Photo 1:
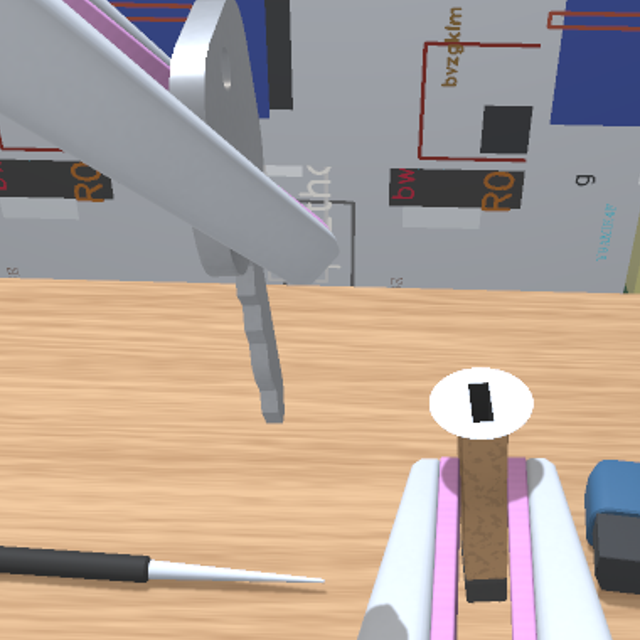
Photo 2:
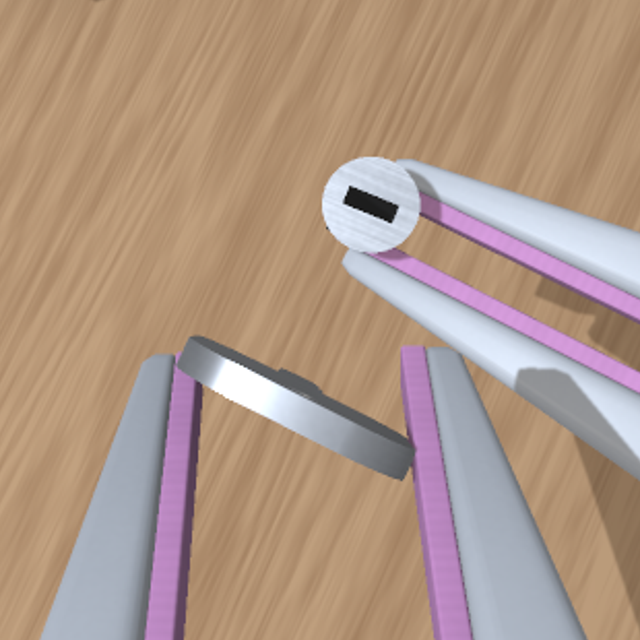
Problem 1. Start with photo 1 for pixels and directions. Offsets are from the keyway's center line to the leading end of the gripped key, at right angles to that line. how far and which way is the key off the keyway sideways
24.3 mm left

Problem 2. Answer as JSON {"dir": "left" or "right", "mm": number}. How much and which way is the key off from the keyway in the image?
{"dir": "left", "mm": 24.3}

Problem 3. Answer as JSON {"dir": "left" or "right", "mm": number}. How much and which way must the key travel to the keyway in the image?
{"dir": "right", "mm": 24.3}

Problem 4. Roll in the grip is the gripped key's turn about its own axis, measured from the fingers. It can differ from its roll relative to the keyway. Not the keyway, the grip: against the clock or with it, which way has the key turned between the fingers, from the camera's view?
with
